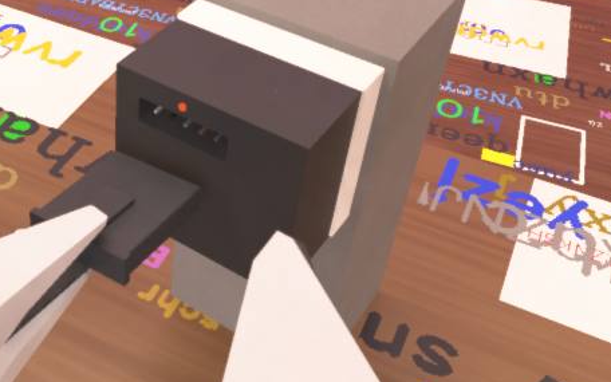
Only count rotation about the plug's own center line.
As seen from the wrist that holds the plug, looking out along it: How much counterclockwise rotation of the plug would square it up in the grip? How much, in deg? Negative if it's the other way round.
-14
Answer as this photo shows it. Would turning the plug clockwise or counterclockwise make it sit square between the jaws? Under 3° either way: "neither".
Clockwise
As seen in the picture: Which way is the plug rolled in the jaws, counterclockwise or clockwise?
Counterclockwise
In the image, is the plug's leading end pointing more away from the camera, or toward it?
Away
